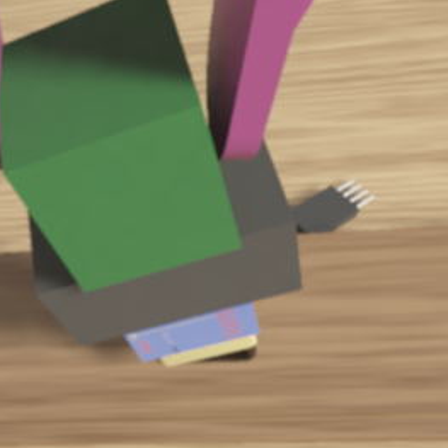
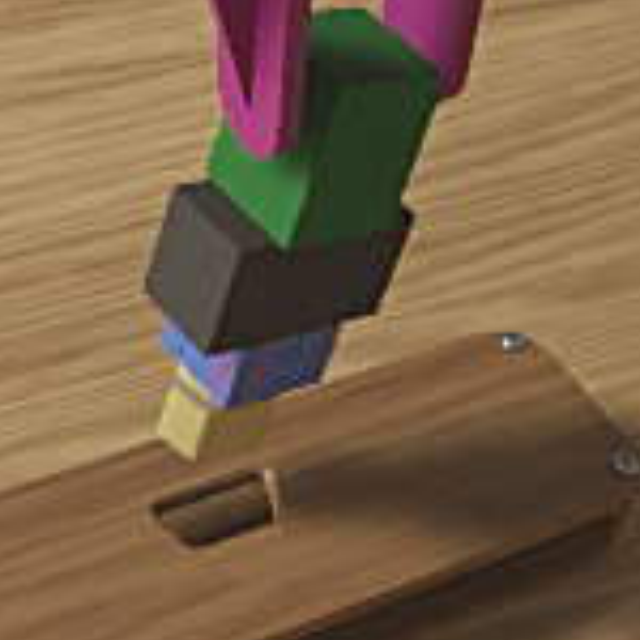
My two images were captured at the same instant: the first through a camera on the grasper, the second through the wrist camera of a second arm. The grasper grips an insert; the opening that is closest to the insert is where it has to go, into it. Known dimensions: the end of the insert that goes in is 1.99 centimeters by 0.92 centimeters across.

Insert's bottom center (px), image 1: (204, 338)
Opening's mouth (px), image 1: (200, 336)
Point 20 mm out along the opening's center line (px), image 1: (205, 295)
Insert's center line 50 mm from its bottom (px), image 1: (147, 212)
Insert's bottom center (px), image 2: (214, 436)
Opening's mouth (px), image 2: (223, 508)
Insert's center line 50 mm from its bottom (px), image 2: (296, 203)
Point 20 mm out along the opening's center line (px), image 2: (233, 433)
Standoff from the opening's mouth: 12 mm
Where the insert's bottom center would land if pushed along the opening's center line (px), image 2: (208, 482)
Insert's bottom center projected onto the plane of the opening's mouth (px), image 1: (201, 361)

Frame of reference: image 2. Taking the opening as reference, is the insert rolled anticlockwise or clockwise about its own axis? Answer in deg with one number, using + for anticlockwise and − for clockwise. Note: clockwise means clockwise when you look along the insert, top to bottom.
7

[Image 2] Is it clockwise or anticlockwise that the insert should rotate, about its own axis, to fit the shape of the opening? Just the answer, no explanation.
Clockwise

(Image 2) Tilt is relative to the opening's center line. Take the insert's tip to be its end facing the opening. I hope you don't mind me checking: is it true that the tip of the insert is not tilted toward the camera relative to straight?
No

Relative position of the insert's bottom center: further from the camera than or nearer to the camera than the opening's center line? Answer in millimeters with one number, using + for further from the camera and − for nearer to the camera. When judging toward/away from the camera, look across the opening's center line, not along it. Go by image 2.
5

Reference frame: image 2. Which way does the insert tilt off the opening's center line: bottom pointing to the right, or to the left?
Left
